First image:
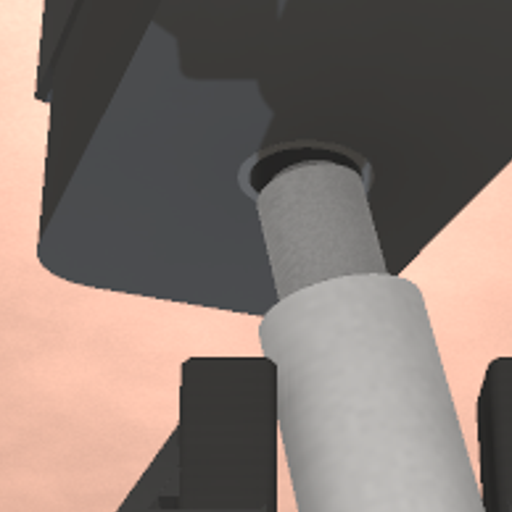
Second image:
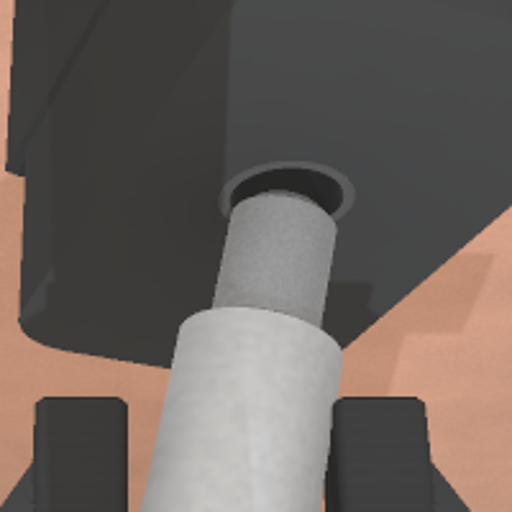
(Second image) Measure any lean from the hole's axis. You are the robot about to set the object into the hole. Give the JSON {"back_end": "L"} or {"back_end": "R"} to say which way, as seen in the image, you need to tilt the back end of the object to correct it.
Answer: {"back_end": "R"}
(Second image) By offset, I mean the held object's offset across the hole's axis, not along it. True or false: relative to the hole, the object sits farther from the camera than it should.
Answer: True
